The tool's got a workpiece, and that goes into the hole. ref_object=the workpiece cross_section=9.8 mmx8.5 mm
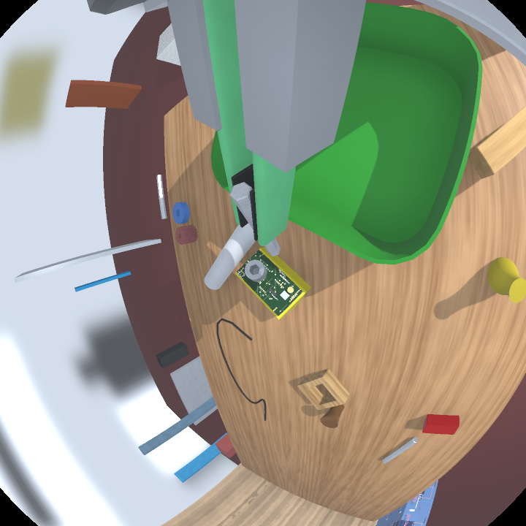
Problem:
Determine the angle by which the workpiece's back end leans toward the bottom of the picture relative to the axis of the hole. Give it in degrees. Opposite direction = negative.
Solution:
-1
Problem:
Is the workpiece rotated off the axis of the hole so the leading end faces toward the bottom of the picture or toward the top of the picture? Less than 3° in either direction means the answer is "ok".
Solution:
ok
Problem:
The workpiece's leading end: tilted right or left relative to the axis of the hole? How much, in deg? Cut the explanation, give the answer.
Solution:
0°
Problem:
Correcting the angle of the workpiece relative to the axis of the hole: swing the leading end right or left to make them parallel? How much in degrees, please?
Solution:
0°
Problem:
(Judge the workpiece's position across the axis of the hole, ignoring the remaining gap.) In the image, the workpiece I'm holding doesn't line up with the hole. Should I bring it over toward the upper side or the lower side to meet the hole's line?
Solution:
lower
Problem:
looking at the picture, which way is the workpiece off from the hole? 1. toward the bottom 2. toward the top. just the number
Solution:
2
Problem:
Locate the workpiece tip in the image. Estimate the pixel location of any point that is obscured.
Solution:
(274, 250)
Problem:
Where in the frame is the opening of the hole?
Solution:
(254, 269)
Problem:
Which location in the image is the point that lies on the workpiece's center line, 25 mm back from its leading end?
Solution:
(267, 238)
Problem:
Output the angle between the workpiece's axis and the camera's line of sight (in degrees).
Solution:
21
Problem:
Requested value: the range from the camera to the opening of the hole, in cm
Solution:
20.0 cm
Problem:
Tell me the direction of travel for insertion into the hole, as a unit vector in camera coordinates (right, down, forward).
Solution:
[0.21, 0.25, 0.94]
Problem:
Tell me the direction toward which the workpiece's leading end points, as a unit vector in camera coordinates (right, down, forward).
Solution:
[0.22, 0.26, 0.94]
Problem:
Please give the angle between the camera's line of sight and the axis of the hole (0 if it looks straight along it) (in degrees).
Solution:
19
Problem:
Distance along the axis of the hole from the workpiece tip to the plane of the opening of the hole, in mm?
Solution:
Unclear at this size: about 33 to 54 mm. A closer look would help.
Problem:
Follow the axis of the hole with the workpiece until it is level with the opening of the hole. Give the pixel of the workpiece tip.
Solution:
(280, 262)
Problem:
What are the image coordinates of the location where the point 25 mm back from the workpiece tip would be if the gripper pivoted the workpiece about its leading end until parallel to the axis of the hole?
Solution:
(267, 239)
